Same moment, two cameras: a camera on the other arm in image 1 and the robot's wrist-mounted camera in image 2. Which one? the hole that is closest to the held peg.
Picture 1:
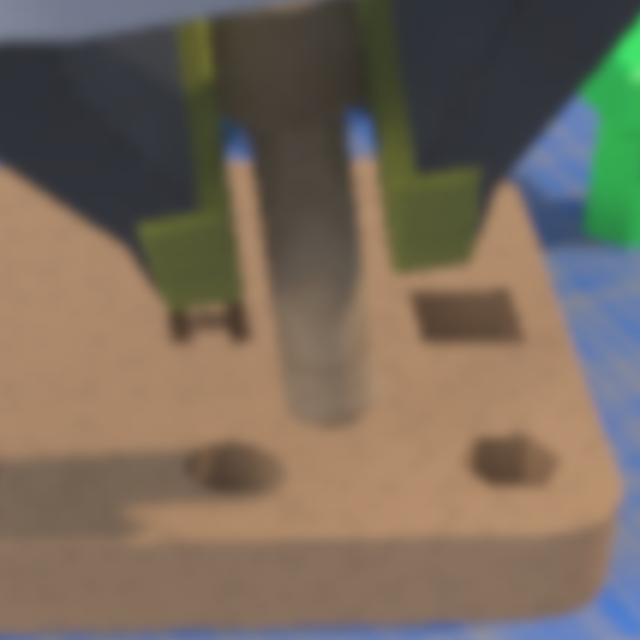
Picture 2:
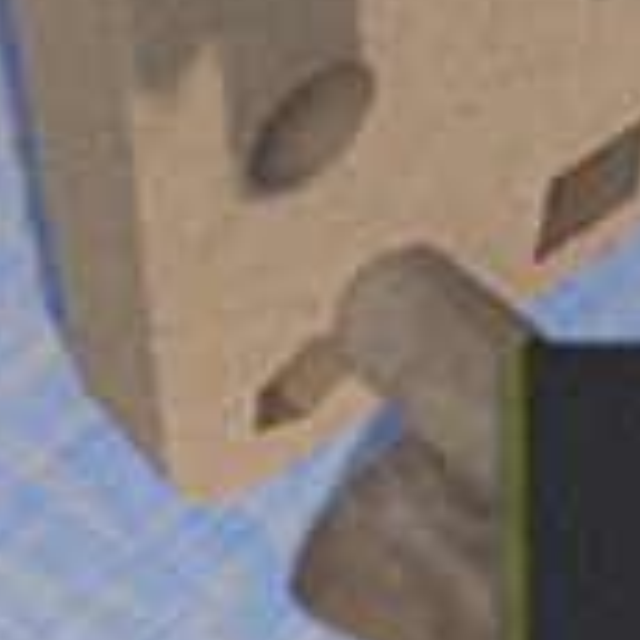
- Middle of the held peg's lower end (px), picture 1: (334, 408)
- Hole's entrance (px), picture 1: (233, 467)
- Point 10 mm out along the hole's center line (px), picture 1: (237, 398)
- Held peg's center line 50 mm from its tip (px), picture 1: (283, 25)
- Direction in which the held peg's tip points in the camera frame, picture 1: [0.19, 0.75, 0.64]
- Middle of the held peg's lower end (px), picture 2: (379, 299)
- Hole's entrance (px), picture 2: (314, 126)
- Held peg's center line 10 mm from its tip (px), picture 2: (469, 372)
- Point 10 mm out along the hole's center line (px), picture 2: (404, 215)
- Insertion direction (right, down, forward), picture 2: [-0.66, -0.67, 0.34]
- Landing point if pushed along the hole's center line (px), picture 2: (307, 227)
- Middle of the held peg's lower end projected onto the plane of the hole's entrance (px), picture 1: (329, 467)
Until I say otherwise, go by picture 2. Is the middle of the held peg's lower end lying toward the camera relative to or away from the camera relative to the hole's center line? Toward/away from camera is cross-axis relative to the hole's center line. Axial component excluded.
Away
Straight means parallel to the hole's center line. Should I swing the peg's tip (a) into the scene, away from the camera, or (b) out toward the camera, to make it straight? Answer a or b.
b
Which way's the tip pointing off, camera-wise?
Away from the camera.
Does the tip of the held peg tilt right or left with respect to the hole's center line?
Left
